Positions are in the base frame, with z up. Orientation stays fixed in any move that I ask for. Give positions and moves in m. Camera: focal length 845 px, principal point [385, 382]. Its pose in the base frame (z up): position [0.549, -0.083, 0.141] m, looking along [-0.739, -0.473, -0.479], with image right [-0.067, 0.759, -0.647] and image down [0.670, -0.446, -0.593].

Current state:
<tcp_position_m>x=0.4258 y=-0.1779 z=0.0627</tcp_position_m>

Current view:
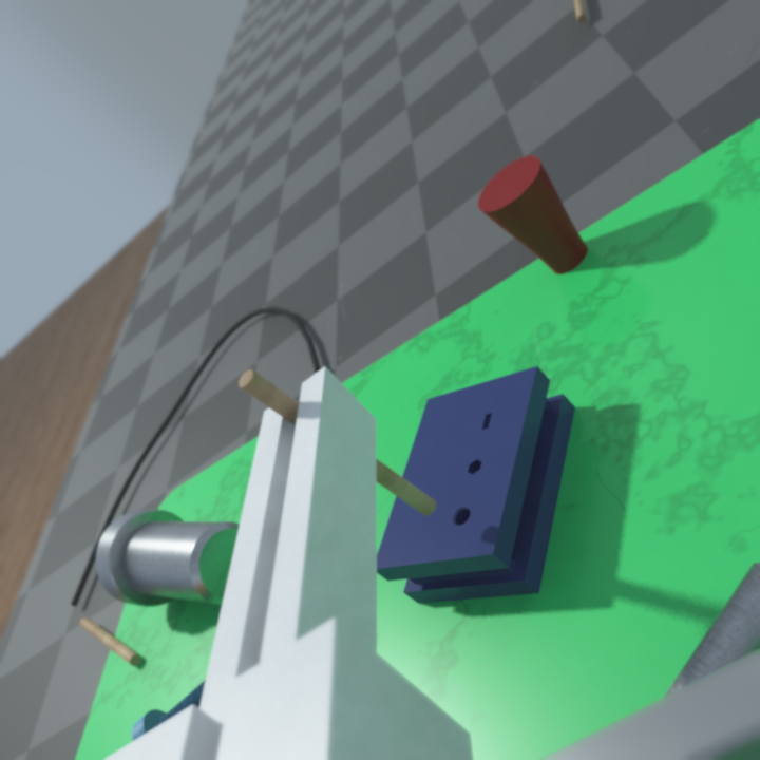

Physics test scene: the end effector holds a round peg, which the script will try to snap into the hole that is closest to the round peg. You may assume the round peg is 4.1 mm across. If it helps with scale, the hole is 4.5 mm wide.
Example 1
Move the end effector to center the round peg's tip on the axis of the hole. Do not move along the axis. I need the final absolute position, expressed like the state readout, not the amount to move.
x=0.4228 y=-0.1760 z=0.0627

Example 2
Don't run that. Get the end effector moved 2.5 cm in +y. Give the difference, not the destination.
x=0.0000 y=0.0250 z=0.0000
